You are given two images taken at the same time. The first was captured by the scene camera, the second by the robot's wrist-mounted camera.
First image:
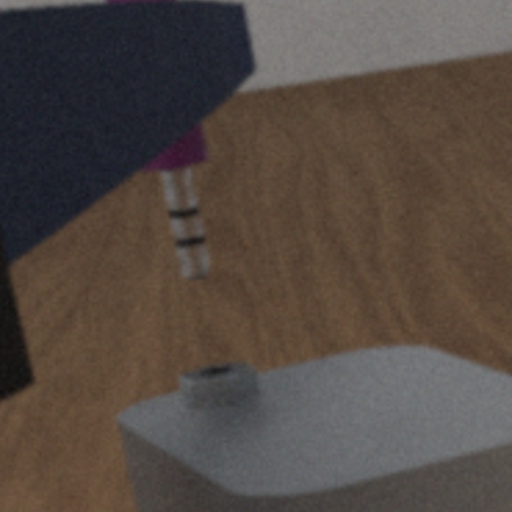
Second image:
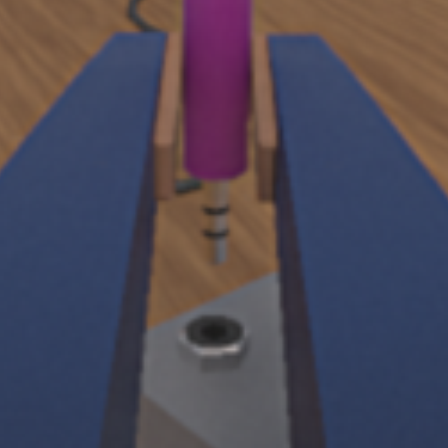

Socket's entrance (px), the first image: [216, 371]
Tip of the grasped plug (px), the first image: [197, 277]
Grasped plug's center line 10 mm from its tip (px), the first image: [181, 197]
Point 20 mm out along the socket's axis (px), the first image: [184, 212]
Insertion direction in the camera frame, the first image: [0.13, 0.93, 0.34]
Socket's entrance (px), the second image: [214, 331]
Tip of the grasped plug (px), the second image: [214, 259]
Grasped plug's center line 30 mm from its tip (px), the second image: [217, 48]
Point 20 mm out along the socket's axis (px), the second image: [215, 205]
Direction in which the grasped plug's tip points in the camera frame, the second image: [0.00, 0.93, 0.36]
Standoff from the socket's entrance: 11.9 mm
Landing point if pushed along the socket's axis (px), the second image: [214, 332]
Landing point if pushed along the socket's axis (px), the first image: [216, 371]
